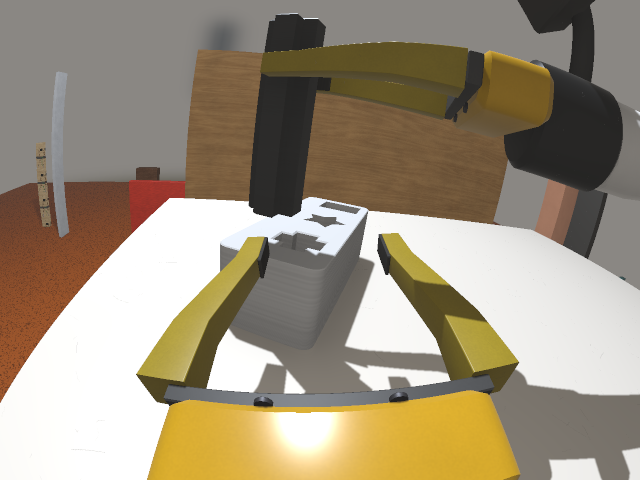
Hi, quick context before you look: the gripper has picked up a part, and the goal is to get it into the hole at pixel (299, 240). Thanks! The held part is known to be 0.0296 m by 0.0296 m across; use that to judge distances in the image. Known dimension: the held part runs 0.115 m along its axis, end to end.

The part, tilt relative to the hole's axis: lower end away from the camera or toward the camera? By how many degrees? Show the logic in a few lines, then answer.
If it were straight, the part would be seen about 75° from end-on
It's seen about 72° from end-on
Its rear end leans 75 - 72 = 3° toward the camera, so its lower end points away from the camera
Final answer: Away, 3°
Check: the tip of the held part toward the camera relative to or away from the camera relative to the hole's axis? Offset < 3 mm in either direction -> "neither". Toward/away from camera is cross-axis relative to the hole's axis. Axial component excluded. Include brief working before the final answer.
Lower end at [274, 210], hole at [299, 240]
Gap along the axis ≈ 22.5 mm
Pushed straight in, it lands at [271, 244]
Its miss has a component of 6.8 px toward the camera
Scale that way ≈ 0.56 px/mm
Offset = 6.8 / 0.56 = 12.1 mm
Final answer: Toward
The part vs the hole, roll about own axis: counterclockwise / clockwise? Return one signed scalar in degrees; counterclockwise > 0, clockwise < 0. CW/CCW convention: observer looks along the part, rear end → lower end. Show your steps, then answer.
Across its lower end, its midline runs from [255, 205] to [294, 214]
Matched to the hole, that would run from [255, 205] to [295, 214]
So it's rolled about 1° clockwise
Final answer: -1
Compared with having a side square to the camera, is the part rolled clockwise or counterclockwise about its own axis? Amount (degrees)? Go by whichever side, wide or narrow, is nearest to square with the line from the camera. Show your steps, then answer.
Across its lower end, its midline runs from [255, 205] to [294, 214]
Square to the camera, that would run from [252, 208] to [296, 212]
So it's rolled about 26° clockwise
Final answer: Clockwise, 26°
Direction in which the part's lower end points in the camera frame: [-0.13, 0.91, 0.39]
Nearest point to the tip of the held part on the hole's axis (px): [303, 208]
